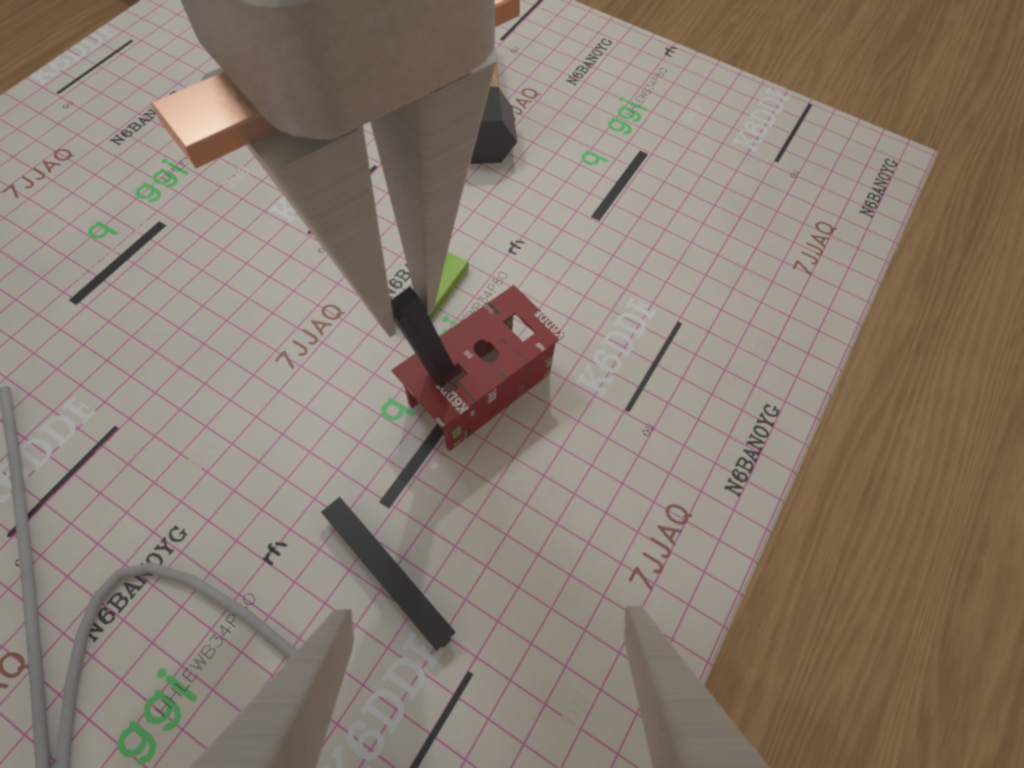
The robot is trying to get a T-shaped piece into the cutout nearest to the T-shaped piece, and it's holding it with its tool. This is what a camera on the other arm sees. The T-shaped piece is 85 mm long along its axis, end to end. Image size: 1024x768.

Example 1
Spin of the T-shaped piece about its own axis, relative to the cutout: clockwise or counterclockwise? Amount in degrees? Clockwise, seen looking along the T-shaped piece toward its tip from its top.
3° clockwise
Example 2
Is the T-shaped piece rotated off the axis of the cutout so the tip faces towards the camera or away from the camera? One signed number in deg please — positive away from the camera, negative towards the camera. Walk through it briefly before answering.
Tip at [443, 372]
50 mm back along its center line: [421, 335]
If it were straight, that would be at [436, 315]
The difference has a component of 16.7 px towards the camera
At about 2.09 px/mm, that's 16.7 / 2.09 = 8.0 mm
Its top leans asin(8.0 / 50) = 9° that way, so its tip points away from the camera
Final answer: 9
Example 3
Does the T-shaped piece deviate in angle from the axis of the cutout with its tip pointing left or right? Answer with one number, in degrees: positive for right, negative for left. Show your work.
Tip at [443, 372]
50 mm back along its center line: [421, 335]
If it were straight, that would be at [436, 315]
The difference has a component of 16.4 px left
At about 2.47 px/mm, that's 16.4 / 2.47 = 6.6 mm
Its top leans asin(6.6 / 50) = 8° that way, so its tip points right
Final answer: 8
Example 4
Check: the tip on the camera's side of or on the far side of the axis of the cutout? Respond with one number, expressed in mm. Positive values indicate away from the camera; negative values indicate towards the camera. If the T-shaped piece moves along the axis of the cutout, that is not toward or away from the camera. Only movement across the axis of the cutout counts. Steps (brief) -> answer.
Tip at [443, 372], cutout at [451, 376]
Gap along the axis ≈ 2.5 mm
Pushed straight in, it lands at [443, 374]
Its miss has a component of 2.2 px away from the camera
Scale that way ≈ 1.84 px/mm
Offset = 2.2 / 1.84 = 1.2 mm
Final answer: 1.2
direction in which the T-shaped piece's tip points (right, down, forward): [0.07, 0.29, 0.95]
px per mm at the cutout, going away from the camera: 1.8
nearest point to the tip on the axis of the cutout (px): [451, 373]
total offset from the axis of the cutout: 4.0 mm
